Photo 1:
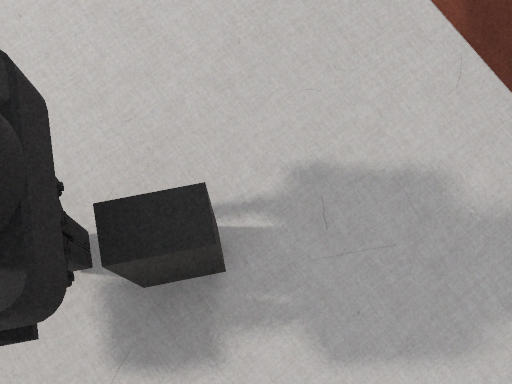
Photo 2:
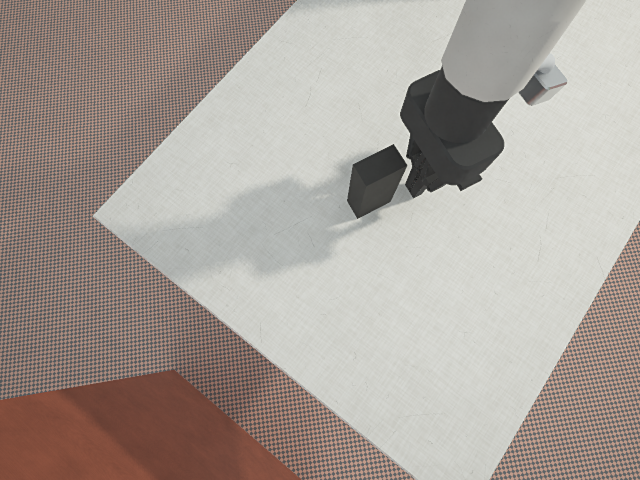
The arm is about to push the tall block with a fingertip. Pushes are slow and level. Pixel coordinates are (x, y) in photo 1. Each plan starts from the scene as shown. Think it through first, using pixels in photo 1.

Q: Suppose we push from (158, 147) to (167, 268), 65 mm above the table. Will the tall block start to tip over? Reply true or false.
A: Center of mass: (170, 242)
The push is 65 mm up, and the edge of the base is 13 mm past the center of mass.
Tipping takes table friction over about 0.2, and most tables have more.
Answer: true

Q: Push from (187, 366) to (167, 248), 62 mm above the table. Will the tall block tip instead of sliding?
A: Center of mass: (170, 242)
The push is 62 mm up, and the edge of the base is 13 mm past the center of mass.
Tipping takes table friction over about 0.2, and most tables have more.
Answer: Yes.
